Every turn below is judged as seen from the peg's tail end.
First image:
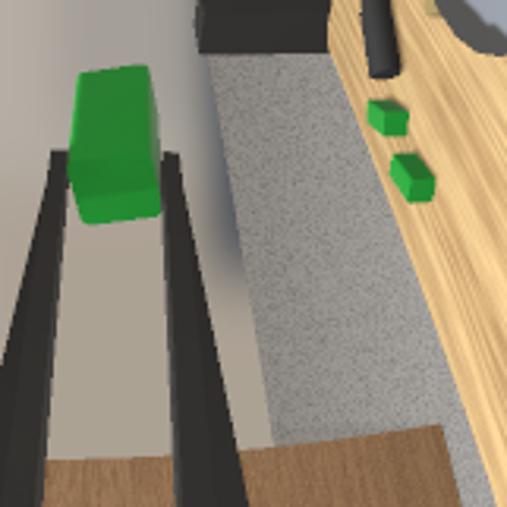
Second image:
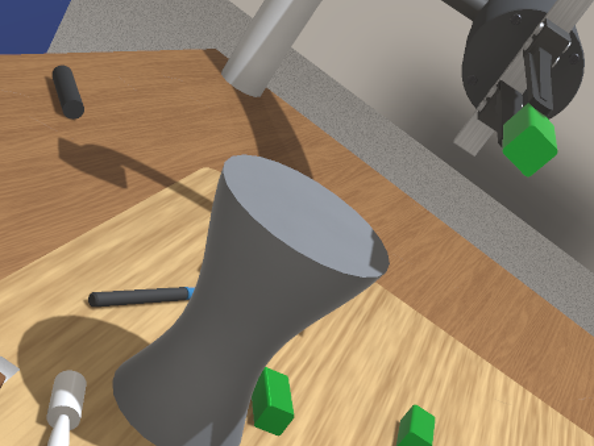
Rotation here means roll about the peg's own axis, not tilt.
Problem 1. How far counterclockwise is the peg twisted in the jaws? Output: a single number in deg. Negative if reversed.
12
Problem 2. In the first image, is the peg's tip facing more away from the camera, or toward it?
Away
